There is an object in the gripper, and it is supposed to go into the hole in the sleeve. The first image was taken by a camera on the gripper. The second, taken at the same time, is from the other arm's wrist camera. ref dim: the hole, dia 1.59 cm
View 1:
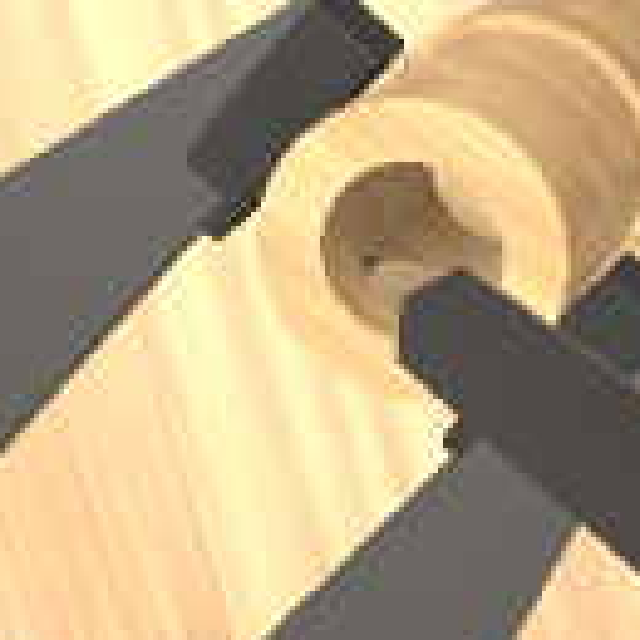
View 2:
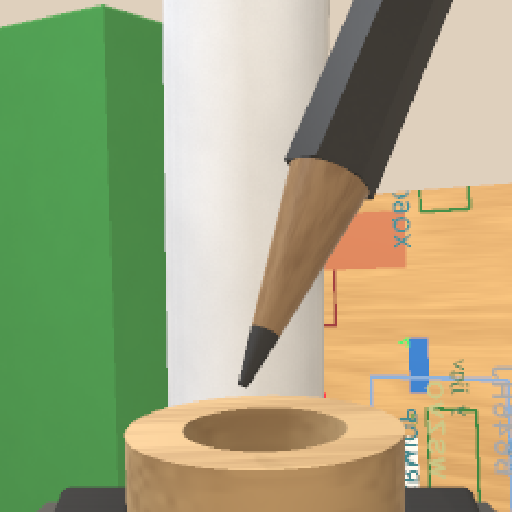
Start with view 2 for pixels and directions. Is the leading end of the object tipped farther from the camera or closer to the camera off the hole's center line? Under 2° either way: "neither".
closer

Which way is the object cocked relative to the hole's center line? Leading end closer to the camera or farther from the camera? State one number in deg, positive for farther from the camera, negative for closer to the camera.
-25

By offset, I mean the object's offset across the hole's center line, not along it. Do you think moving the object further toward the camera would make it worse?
Yes

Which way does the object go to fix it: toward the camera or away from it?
Away from the camera, 1 mm.

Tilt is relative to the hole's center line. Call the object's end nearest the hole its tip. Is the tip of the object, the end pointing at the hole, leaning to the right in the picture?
No
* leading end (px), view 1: (368, 261)
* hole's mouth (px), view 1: (412, 252)
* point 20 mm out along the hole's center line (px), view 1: (337, 319)
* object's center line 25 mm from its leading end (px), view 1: (463, 336)
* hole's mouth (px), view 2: (264, 428)
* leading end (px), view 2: (242, 386)
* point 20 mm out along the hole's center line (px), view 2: (261, 220)
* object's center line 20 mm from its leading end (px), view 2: (318, 203)
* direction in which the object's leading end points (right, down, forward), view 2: [-0.37, 0.88, -0.29]
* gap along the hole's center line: 4 mm
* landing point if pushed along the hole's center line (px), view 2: (243, 432)
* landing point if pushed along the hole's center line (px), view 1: (384, 247)
